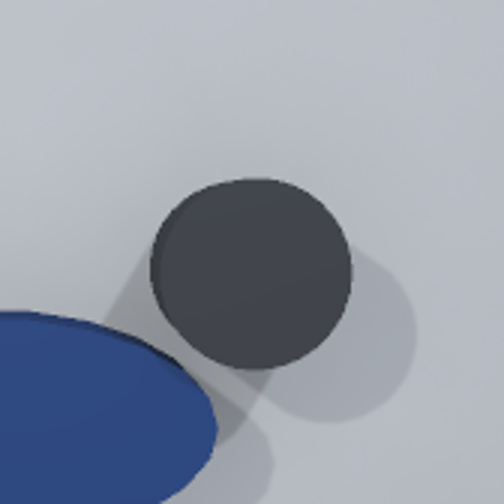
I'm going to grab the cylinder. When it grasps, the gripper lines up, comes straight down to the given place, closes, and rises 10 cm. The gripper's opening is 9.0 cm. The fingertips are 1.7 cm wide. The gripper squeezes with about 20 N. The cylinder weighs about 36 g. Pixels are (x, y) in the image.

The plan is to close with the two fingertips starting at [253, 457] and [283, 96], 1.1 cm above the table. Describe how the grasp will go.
It's held firmly, and lifts cleanly.
